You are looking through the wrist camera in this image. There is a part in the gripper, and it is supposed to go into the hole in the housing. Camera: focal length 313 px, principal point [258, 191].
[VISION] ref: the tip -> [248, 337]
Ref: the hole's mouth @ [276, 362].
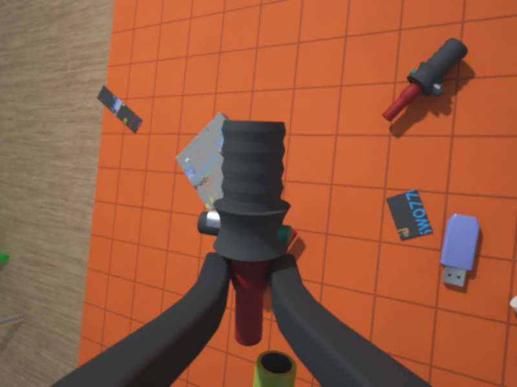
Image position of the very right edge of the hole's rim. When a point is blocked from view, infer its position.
[291, 364]
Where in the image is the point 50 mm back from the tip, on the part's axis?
[252, 174]
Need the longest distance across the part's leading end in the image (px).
26 px
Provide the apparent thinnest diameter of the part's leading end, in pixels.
18 px
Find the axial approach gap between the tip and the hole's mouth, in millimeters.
3.7 mm
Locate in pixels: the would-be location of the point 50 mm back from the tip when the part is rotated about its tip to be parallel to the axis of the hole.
[266, 173]
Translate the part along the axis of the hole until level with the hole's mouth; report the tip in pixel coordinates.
[247, 348]
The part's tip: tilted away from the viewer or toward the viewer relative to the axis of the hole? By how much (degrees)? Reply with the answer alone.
away, 6°
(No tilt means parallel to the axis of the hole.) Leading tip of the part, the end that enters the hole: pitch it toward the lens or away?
Toward the lens
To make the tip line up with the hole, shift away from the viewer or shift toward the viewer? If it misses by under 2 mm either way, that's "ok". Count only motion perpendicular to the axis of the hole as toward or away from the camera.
toward
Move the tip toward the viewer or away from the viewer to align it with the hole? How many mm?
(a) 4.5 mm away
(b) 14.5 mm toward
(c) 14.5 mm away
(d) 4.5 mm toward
d
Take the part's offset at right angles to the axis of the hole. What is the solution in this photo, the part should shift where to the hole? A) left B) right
B
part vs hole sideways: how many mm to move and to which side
9.1 mm, right
